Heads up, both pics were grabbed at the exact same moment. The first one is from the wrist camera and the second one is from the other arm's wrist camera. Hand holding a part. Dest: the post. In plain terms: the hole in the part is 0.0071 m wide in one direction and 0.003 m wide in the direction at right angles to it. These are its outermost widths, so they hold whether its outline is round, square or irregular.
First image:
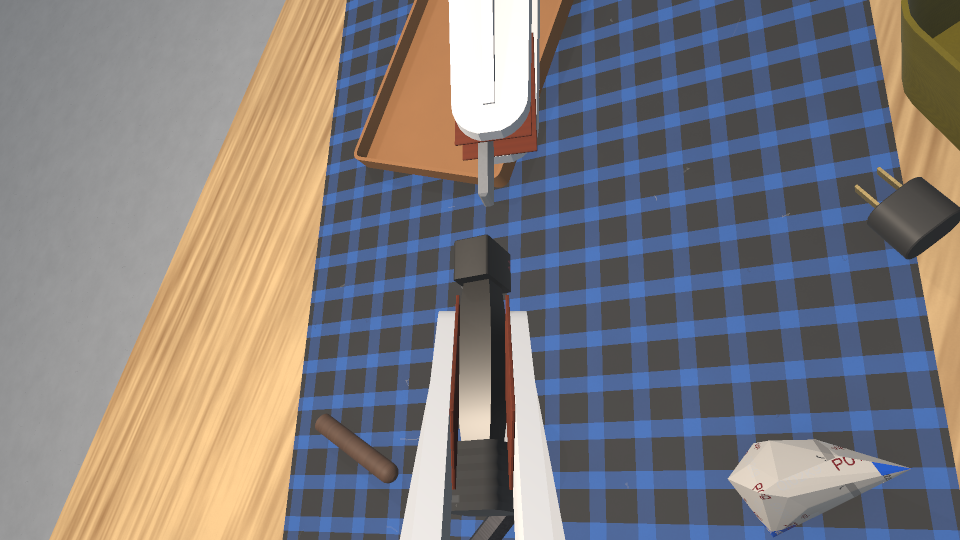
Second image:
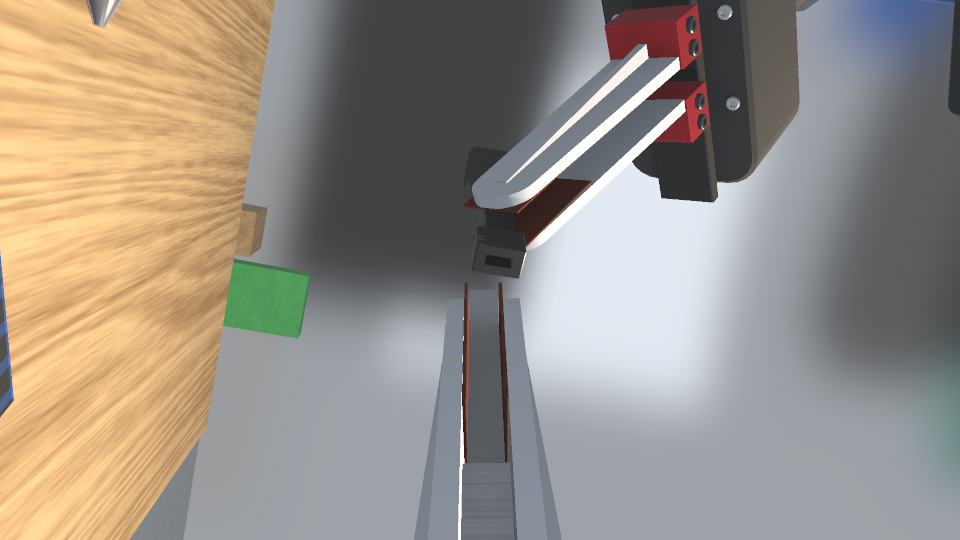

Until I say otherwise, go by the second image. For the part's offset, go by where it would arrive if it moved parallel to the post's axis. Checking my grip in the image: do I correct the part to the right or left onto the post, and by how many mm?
Left, 4 mm
